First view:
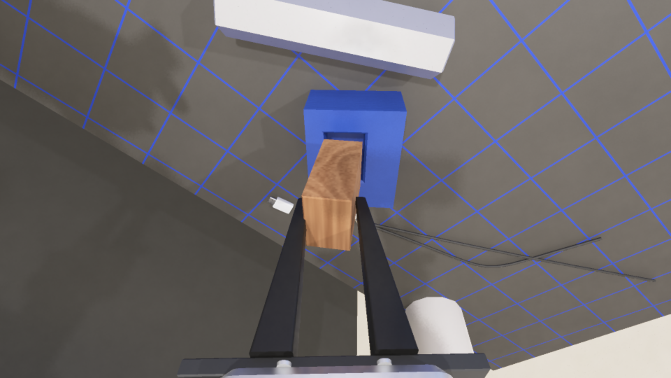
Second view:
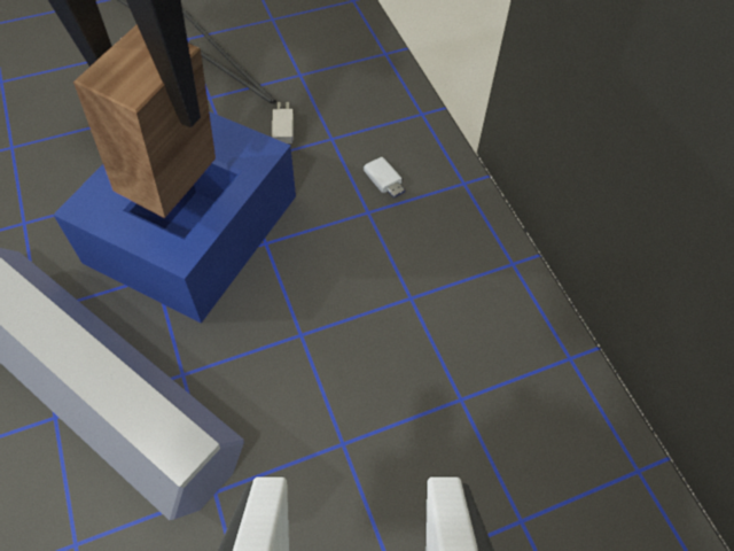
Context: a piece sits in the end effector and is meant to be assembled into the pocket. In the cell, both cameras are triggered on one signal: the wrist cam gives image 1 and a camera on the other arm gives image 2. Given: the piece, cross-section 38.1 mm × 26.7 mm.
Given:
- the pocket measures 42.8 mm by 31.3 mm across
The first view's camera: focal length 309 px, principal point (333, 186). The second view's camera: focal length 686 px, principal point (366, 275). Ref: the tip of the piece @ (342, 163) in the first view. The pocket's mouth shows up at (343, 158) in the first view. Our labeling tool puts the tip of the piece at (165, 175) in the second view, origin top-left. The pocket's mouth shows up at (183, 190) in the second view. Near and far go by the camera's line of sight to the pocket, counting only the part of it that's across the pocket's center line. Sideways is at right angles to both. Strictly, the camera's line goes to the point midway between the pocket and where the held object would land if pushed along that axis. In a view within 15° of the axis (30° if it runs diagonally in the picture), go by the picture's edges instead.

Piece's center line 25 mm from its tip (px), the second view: (156, 137)
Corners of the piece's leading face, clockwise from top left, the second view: (167, 136), (213, 159), (164, 217), (115, 191)
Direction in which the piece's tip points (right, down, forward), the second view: [-0.10, 0.50, 0.86]

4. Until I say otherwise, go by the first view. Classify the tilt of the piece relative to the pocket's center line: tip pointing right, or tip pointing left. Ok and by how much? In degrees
5.3 degrees right

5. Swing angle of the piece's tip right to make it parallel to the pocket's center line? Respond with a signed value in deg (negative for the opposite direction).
-5.3
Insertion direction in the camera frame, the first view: [0.07, -0.60, 0.80]

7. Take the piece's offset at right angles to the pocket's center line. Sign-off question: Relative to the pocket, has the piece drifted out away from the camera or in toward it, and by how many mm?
In toward the camera, 7.0 mm
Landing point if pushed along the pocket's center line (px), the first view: (343, 151)
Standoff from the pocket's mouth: 17.8 mm
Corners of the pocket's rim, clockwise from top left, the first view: (323, 133), (365, 134), (362, 181), (324, 180)
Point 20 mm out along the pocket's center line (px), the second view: (174, 161)
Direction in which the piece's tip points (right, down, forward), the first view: [0.16, -0.59, 0.79]
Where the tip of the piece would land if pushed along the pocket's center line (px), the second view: (174, 200)
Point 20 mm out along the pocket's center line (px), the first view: (342, 173)
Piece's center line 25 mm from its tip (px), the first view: (337, 183)

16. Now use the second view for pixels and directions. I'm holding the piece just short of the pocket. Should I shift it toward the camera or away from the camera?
I should shift it away from the camera.

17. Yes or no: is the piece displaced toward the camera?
Yes

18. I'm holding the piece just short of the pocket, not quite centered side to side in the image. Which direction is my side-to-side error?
Leftward.

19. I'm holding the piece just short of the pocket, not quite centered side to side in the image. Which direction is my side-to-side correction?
Rightward.
